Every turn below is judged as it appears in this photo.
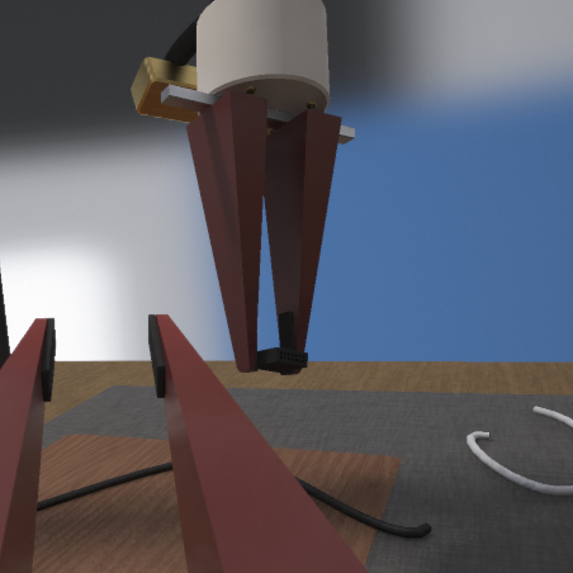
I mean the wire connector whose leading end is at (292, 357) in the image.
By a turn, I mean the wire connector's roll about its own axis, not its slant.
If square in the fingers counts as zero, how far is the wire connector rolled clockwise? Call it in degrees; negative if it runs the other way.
5
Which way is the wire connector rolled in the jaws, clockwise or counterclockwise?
clockwise
